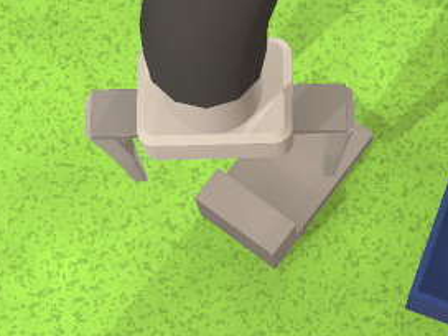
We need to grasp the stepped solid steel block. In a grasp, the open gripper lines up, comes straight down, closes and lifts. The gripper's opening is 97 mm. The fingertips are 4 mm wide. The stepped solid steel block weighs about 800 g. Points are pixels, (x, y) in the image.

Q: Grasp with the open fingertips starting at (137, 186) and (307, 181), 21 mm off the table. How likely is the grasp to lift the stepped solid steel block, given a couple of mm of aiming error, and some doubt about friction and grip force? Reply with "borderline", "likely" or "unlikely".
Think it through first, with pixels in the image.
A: Way in: clear.
The fingers overlap it by 18 mm from their tips.
They meet a corner or a slope.
That's too steep for friction to hold.
Answer: unlikely
